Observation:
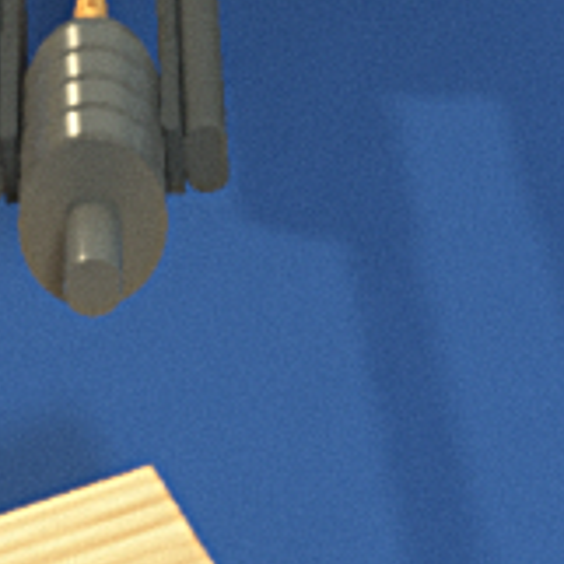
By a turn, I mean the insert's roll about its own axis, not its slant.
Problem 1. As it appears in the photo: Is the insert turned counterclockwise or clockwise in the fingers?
Clockwise
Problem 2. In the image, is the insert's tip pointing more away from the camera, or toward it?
Toward
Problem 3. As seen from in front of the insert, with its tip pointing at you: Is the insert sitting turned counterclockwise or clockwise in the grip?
Clockwise
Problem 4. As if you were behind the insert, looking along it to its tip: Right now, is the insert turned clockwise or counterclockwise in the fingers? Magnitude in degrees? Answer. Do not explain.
Counterclockwise, 6 degrees
